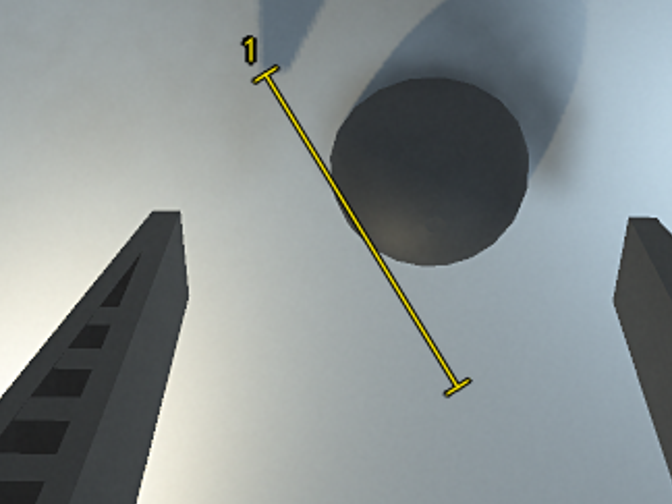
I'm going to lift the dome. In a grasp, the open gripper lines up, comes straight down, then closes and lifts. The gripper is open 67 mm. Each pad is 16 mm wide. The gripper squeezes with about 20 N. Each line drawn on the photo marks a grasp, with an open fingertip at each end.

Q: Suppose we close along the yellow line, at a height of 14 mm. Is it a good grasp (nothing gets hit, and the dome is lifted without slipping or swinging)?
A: No
